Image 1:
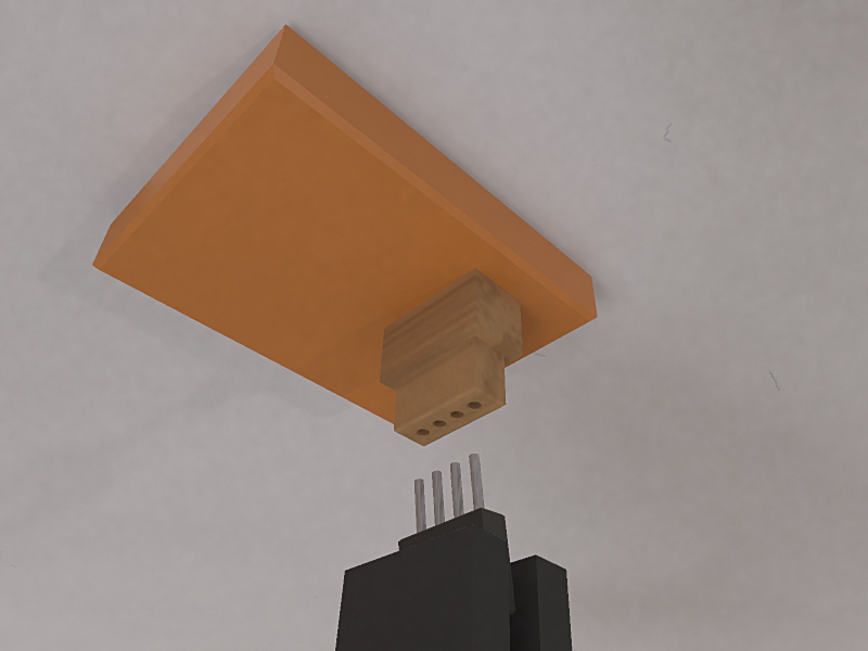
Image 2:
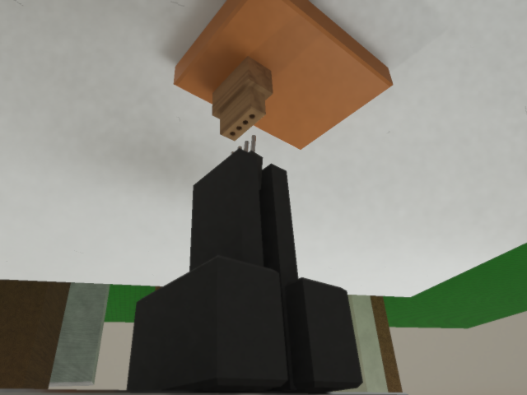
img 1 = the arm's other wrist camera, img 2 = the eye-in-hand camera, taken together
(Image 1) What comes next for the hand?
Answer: Tilt the gripped workpiece's back end 5° to the left and 5° nearer to the camera, pivoting on its tip. Then push it straight in.
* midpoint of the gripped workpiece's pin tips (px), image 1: (445, 468)
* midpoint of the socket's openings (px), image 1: (448, 420)
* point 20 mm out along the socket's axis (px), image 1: (445, 554)
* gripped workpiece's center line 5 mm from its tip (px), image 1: (448, 503)
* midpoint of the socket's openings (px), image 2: (242, 125)
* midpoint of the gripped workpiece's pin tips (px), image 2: (243, 144)
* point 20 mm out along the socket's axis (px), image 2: (243, 176)
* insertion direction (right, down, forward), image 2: [-0.05, -0.86, 0.51]
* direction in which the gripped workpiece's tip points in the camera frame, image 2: [0.05, -0.82, 0.57]
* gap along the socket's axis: 7.9 mm
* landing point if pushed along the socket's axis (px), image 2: (242, 125)
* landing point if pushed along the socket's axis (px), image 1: (446, 419)
